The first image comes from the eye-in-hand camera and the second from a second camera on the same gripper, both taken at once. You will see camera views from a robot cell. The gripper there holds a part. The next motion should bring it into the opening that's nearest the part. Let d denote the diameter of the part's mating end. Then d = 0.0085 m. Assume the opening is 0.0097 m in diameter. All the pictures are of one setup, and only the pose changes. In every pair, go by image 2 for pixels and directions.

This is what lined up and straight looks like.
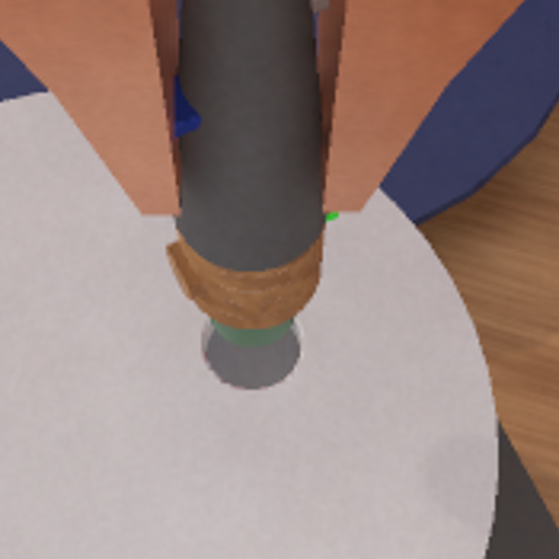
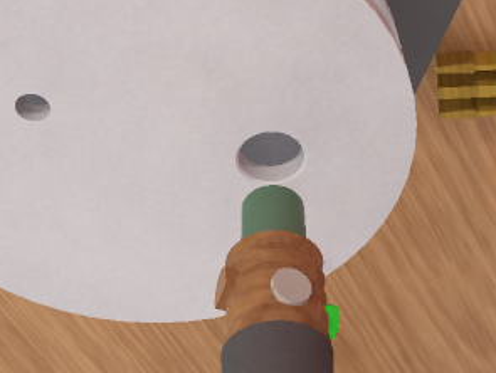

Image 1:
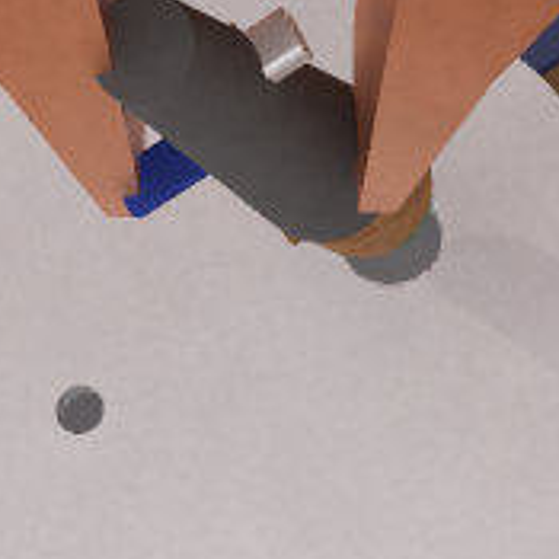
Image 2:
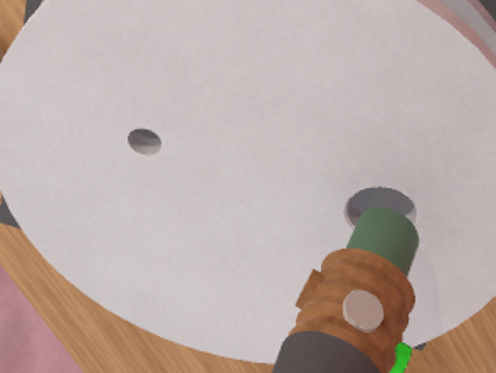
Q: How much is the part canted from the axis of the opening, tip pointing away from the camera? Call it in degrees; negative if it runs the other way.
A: 1
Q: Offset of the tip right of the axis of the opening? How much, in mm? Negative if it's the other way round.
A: 1
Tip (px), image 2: x=388, y=230

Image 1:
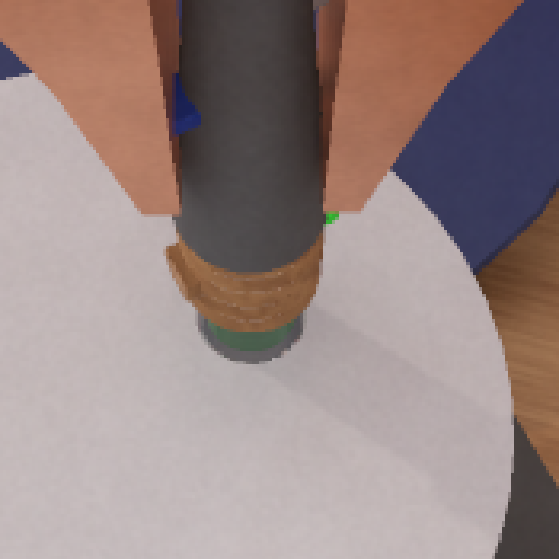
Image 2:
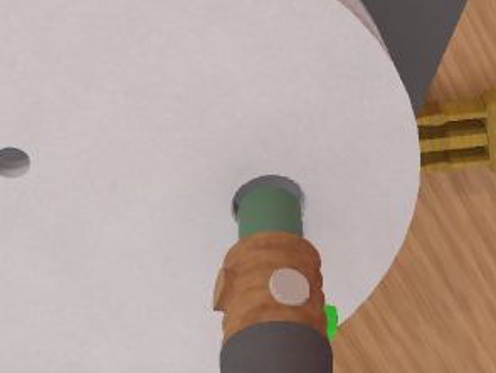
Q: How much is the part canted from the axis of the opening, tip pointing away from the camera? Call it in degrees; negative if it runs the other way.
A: -4
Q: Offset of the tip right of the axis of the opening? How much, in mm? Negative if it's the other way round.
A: 0
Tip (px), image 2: x=269, y=208

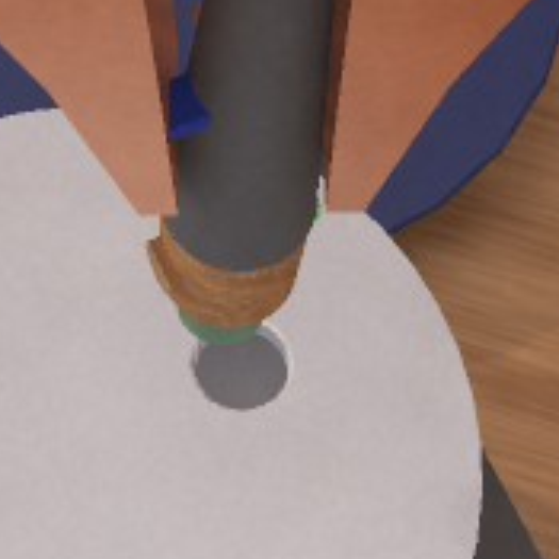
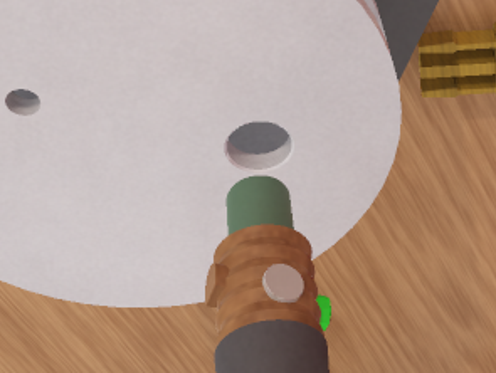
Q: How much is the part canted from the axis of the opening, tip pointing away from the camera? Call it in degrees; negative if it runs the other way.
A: -2
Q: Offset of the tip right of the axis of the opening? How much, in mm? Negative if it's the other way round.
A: -1
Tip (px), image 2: x=257, y=196
